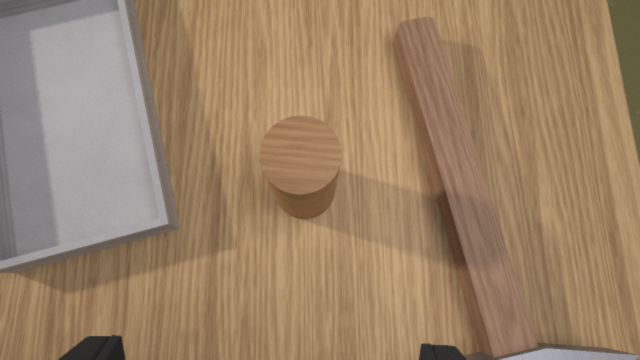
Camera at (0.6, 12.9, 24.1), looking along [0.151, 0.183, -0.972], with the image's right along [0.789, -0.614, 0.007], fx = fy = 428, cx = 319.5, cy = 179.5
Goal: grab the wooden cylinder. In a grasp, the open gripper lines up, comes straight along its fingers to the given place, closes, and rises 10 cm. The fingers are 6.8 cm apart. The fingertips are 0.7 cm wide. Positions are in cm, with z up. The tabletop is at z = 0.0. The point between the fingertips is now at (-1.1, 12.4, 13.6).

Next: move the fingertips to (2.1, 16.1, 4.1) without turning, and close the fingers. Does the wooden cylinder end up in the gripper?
No
